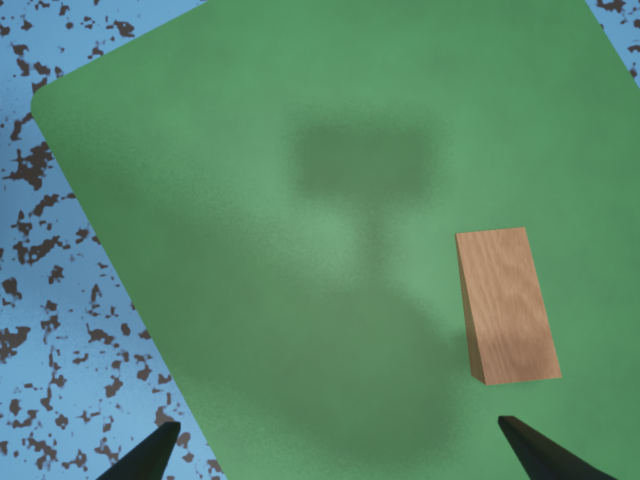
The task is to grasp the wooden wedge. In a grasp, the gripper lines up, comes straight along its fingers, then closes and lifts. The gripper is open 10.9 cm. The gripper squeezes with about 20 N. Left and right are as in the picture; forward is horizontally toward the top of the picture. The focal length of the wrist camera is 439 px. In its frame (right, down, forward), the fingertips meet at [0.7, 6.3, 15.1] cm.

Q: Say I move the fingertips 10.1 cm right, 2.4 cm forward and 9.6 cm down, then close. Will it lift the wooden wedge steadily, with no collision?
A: Yes.
